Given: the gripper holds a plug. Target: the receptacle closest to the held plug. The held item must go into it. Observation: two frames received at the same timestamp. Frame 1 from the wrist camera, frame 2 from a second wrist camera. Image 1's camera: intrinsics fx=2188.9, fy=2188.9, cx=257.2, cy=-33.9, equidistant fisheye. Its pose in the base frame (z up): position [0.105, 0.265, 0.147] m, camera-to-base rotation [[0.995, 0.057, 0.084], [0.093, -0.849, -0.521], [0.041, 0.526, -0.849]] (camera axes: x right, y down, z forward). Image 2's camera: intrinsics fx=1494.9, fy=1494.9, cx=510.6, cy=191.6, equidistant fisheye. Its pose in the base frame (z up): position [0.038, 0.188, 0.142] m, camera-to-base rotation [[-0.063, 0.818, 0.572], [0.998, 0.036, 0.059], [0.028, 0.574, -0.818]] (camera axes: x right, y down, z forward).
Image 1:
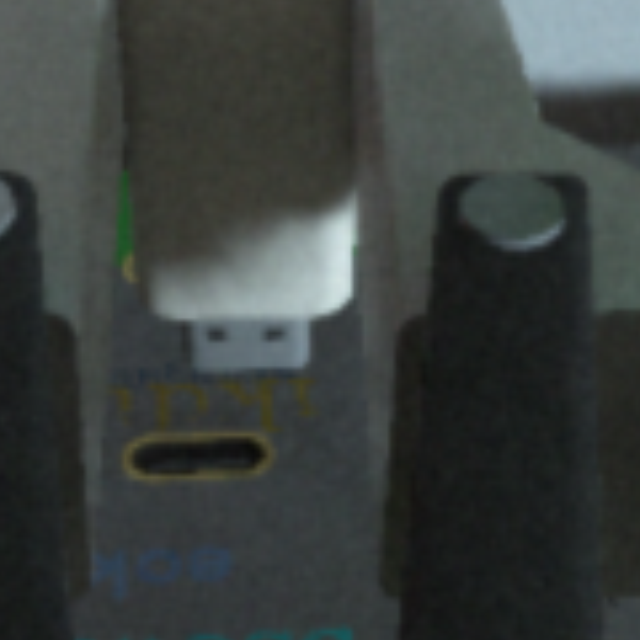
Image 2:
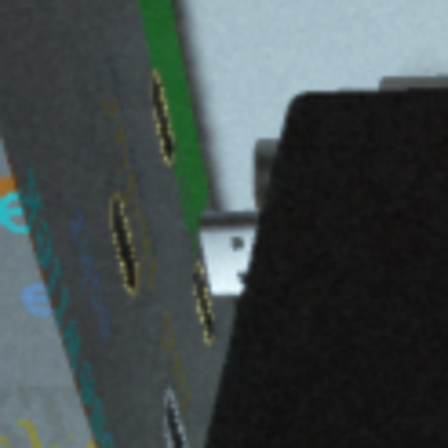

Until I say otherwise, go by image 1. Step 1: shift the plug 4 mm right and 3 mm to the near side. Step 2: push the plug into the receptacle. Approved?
Not yet. That move goes the wrong way. Turn the plug 2.1 degrees counterclockwise, as seen from its rear end. Shift the plug 4 mm left and 3 mm to the near side. Then guide it straight in.
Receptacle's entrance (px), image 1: (197,456)
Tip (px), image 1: (246,359)
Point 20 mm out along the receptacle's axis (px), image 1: (182,222)
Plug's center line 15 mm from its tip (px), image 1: (241,179)
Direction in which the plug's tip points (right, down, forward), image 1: [0.02, 0.84, 0.54]
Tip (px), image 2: (205,254)
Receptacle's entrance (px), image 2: (124,244)
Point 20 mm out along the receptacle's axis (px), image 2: (355,230)
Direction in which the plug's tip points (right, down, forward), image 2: [-1.00, 0.05, 0.01]
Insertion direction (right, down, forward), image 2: [-1.00, 0.06, 0.01]
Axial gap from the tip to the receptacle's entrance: 6 mm
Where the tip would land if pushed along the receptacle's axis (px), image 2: (138,258)
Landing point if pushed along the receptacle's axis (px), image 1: (249,426)
